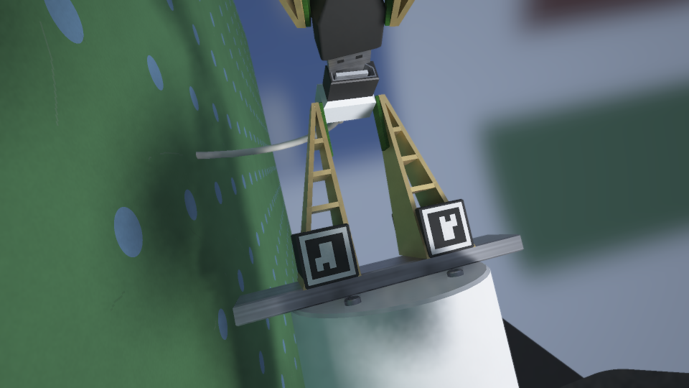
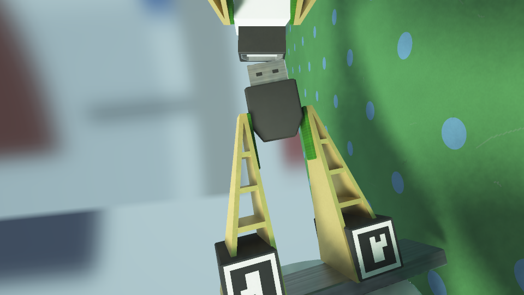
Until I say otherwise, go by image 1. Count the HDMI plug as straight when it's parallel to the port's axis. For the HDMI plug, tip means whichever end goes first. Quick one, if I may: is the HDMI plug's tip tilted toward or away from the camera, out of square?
Away

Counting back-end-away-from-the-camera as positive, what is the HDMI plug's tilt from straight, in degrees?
-5 degrees

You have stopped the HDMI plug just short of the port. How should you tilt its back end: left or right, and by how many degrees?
Right, 10°

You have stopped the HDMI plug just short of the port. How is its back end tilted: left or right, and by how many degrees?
Left, 10°

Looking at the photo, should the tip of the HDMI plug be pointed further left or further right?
It should be pointed further left.

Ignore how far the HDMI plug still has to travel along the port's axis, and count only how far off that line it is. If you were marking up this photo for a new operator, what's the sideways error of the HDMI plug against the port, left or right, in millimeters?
Left, 2.3 mm

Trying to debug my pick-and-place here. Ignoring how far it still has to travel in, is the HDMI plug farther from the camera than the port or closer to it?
Farther

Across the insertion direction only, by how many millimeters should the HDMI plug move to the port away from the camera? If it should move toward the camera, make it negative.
-1.8 mm

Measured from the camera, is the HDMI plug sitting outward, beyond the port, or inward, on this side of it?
Outward
